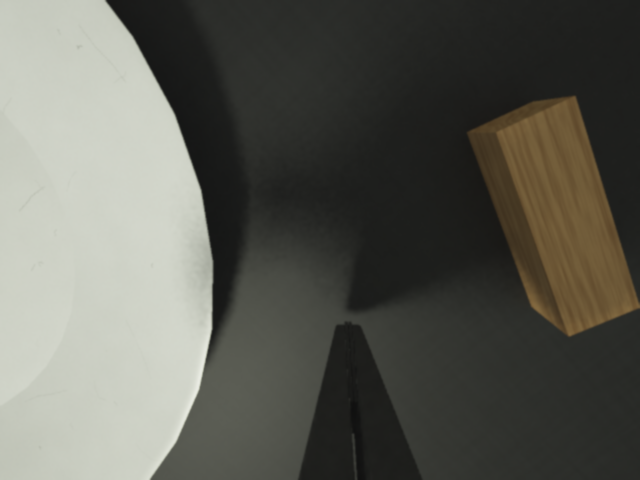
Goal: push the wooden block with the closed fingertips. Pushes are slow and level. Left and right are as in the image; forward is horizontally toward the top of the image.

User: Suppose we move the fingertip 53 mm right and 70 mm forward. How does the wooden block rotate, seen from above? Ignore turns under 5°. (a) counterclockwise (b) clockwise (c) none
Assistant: b

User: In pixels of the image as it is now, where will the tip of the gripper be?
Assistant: [552, 91]

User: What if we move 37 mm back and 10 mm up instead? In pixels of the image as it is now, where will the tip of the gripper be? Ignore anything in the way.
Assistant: [347, 470]
